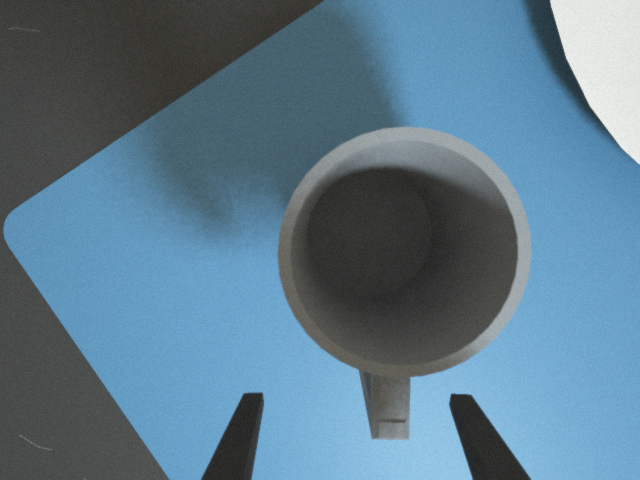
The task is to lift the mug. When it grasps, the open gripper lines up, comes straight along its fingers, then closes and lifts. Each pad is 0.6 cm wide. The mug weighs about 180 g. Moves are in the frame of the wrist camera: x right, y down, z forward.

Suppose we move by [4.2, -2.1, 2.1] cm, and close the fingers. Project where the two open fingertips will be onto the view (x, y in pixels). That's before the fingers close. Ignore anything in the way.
[373, 326] and [535, 326]

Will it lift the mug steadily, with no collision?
No

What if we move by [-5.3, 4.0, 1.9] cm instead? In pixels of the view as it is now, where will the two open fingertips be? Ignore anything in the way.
[139, 476] and [301, 478]

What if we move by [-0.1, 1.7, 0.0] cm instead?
[259, 446] and [446, 448]

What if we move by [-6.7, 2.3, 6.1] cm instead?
[153, 390] and [278, 390]

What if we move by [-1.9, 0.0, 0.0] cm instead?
[210, 397] and [396, 398]

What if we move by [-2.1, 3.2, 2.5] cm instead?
[223, 447] and [378, 449]

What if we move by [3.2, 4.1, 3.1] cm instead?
[346, 460] and [497, 462]

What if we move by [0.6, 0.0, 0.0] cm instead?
[280, 397] and [467, 398]
